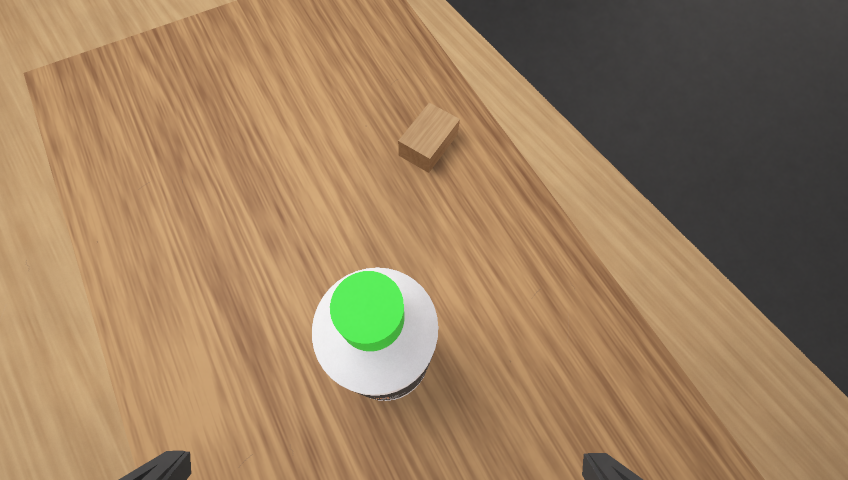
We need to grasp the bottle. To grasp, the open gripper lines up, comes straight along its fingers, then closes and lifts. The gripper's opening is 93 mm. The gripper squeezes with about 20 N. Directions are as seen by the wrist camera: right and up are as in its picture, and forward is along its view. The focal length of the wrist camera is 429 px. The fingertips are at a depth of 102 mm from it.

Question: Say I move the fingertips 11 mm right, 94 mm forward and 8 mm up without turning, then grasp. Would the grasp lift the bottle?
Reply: No

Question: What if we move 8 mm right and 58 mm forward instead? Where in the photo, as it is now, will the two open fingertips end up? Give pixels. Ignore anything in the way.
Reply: (296, 381) and (546, 383)
